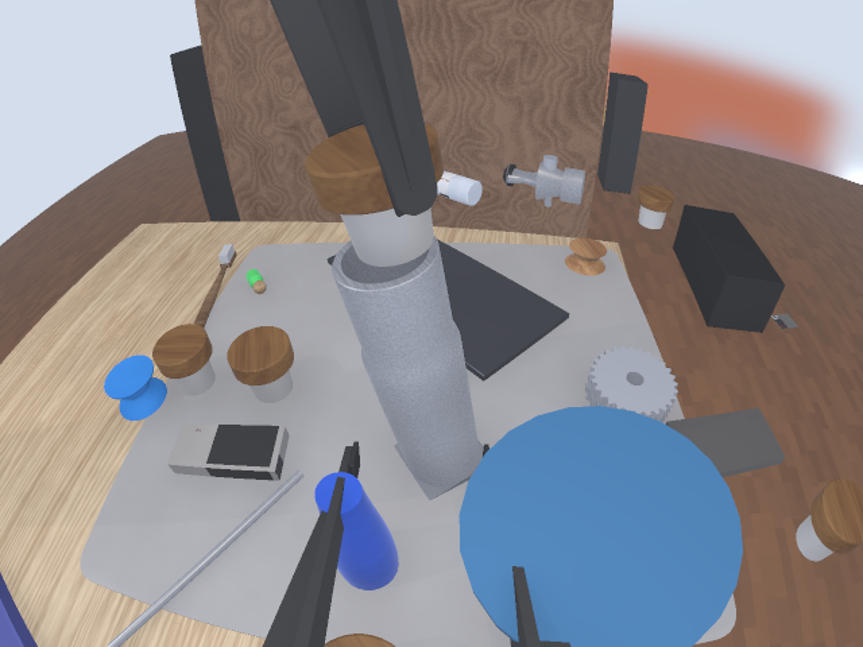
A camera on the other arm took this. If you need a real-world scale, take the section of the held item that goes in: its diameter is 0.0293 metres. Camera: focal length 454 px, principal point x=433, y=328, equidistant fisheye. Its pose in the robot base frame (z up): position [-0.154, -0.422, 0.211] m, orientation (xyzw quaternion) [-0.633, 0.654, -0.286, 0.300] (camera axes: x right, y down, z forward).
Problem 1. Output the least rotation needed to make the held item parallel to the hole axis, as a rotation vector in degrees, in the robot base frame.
[0, 0, 0]
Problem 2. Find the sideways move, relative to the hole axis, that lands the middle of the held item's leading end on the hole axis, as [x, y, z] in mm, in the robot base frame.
[-6.1, 3.2, -0.9]
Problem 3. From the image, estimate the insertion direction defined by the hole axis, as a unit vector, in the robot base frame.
[0.07, -0.13, -0.99]
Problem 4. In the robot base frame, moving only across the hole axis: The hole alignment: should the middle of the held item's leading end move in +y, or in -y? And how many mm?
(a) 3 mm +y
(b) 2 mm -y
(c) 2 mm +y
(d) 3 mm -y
a
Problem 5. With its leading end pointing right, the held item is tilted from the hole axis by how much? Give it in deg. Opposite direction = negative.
0
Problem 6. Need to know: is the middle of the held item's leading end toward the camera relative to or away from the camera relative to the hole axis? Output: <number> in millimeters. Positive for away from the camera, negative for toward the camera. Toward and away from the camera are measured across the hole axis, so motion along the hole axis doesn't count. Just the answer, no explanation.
5
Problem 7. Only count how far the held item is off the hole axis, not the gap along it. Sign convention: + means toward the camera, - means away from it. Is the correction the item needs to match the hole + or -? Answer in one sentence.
The correction is +.
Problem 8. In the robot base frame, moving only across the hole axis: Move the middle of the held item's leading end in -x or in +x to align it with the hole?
-x
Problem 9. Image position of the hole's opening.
x=384, y=254
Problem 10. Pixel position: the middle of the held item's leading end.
x=394, y=242
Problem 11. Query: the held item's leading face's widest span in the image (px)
79
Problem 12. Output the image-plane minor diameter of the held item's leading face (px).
43
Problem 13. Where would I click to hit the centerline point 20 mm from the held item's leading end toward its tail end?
x=381, y=191
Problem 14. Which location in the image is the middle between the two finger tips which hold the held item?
x=384, y=183
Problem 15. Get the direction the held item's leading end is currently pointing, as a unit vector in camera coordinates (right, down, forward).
[0.16, 0.69, 0.70]
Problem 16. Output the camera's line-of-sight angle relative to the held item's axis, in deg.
57
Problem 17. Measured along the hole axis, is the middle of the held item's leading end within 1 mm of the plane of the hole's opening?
yes
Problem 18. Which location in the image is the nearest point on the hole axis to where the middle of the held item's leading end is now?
x=384, y=253
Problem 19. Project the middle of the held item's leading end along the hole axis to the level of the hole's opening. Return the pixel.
x=394, y=242
